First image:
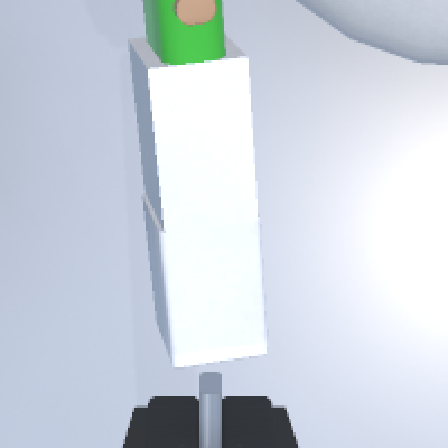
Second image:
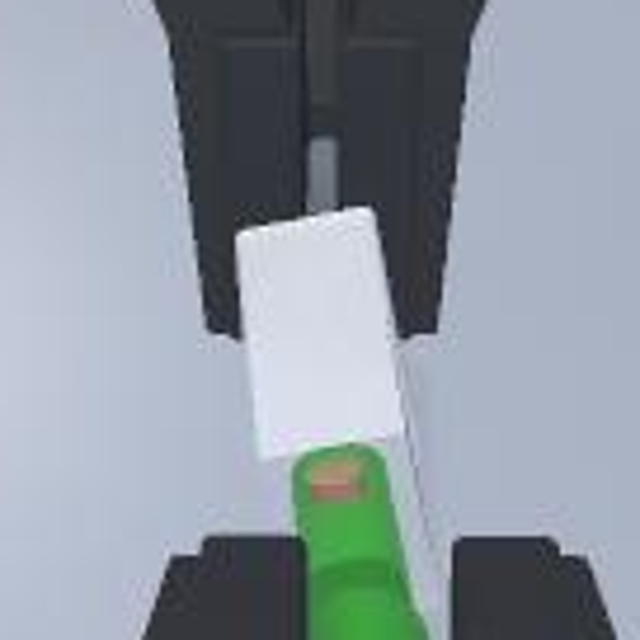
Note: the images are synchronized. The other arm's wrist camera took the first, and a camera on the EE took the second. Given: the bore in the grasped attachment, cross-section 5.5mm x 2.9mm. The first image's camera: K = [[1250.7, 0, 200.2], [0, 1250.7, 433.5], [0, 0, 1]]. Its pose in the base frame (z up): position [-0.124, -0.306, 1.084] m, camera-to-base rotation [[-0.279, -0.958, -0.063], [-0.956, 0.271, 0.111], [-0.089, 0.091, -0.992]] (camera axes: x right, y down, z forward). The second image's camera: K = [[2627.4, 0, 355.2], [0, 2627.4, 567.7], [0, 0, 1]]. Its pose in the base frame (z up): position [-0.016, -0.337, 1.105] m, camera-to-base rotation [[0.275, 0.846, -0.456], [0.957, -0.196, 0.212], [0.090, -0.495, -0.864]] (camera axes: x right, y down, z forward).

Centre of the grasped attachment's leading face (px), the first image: (210, 338)
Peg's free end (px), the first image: (210, 383)
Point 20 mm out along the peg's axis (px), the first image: (211, 220)
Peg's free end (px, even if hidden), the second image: (319, 293)
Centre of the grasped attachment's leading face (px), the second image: (318, 292)
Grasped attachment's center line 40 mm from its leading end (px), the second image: (363, 620)
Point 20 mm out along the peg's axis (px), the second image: (315, 421)
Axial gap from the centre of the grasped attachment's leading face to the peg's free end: 8 mm
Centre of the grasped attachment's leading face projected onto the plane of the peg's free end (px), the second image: (320, 244)
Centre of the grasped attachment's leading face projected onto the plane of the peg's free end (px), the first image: (210, 401)
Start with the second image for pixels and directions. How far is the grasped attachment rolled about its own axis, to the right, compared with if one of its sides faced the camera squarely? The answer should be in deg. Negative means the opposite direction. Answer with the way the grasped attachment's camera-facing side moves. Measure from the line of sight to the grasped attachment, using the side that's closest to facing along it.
-4
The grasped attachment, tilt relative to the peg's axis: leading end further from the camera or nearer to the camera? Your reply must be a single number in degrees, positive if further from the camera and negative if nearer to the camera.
-3
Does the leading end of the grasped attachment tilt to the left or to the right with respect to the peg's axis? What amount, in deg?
Left, 5°
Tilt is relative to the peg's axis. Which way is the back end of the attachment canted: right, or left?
It's canted right.
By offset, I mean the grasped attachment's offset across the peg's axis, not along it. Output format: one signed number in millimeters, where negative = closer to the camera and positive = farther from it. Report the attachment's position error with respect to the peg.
-4
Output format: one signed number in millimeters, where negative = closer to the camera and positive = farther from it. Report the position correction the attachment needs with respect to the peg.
4
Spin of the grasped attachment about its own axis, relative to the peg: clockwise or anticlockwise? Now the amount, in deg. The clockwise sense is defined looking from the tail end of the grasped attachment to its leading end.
Anticlockwise, 10°
